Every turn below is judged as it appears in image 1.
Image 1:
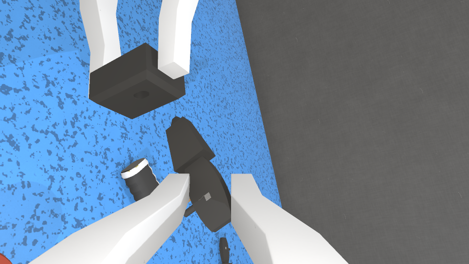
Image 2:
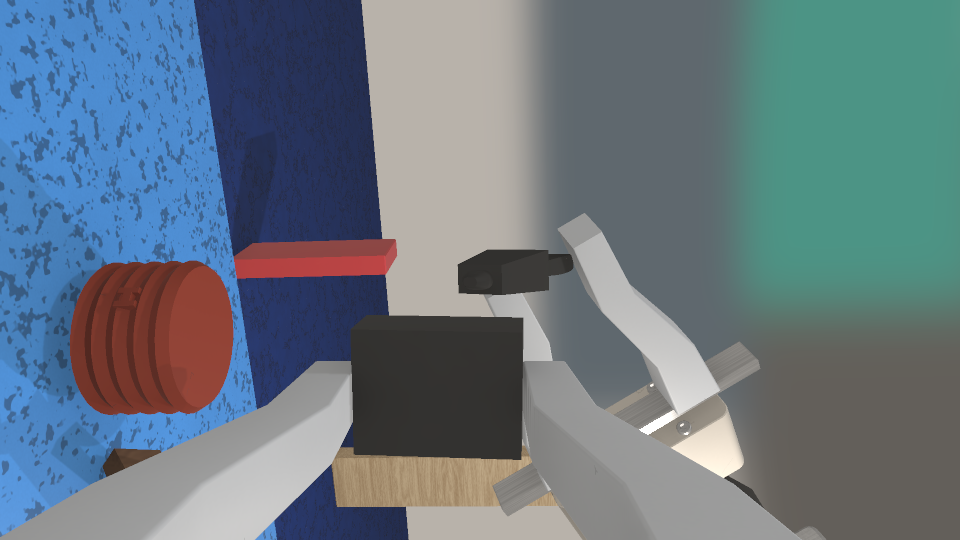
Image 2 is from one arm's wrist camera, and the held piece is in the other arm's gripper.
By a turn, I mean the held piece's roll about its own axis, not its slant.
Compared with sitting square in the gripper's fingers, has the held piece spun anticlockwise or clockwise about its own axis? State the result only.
Anticlockwise
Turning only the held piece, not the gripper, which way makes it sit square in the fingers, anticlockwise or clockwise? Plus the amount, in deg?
Clockwise, 32.1°
